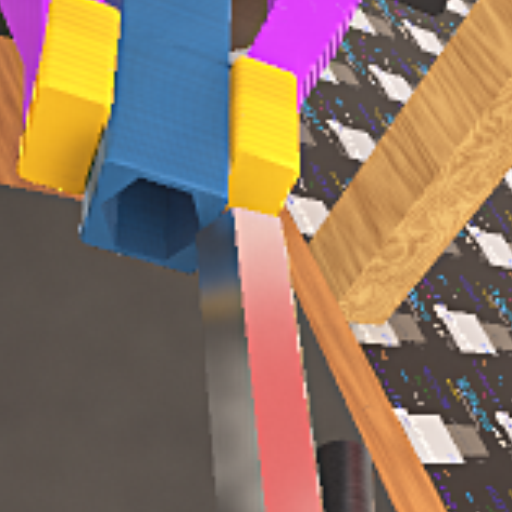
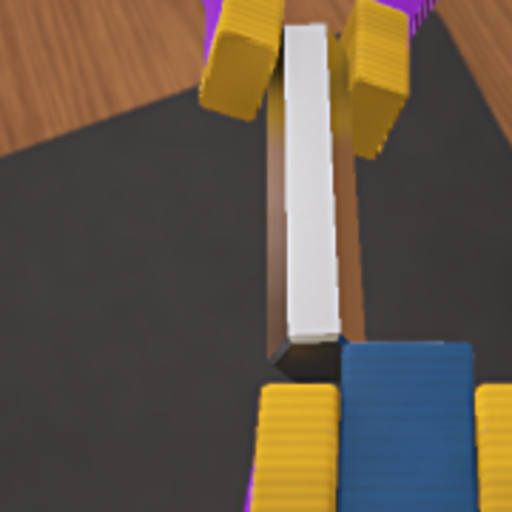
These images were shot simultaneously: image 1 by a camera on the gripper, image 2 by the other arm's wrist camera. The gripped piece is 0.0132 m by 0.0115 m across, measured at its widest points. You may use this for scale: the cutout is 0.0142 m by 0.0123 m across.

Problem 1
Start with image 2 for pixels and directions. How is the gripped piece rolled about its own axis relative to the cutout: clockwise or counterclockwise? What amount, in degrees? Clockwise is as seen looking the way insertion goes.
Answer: counterclockwise, 1 degree
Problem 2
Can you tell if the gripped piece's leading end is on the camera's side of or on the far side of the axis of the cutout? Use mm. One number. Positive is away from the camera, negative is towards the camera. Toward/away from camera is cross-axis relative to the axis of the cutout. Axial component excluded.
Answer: -1
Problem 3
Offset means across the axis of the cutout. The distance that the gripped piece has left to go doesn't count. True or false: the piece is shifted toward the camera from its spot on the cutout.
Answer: True
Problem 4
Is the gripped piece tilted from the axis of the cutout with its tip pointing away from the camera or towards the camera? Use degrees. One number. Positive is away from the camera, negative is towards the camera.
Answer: +1
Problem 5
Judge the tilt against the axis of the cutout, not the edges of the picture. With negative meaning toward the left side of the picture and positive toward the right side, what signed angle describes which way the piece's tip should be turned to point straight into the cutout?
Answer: -4°
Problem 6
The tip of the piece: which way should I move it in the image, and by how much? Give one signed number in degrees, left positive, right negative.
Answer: 4°
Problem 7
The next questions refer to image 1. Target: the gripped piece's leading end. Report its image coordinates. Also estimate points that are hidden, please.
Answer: (242,241)
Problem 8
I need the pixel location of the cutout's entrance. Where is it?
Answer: (152,220)
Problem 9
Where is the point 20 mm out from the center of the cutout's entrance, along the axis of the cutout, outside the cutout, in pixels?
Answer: (145,331)
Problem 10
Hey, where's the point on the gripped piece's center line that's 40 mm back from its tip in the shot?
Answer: (268,478)
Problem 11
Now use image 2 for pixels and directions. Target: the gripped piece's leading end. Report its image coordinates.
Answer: (316,363)
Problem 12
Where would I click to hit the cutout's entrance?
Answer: (407,373)
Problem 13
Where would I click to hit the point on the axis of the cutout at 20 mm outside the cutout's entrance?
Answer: (407,259)
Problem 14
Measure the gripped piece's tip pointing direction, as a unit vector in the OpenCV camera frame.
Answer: [0.07, 0.87, -0.49]
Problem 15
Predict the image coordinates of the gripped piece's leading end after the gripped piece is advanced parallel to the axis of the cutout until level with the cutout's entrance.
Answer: (316,366)
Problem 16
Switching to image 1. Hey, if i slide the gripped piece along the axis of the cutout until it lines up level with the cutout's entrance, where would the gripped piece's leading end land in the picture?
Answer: (242,238)
